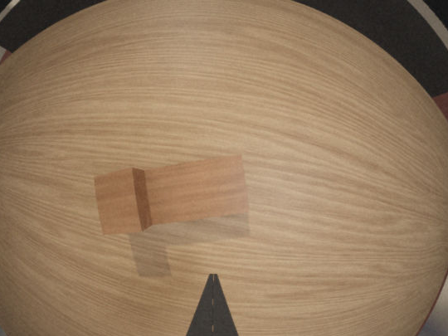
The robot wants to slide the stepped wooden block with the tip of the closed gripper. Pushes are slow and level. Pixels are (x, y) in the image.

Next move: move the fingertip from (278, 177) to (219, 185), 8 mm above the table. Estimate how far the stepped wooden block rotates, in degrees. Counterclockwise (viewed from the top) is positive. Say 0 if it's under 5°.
0
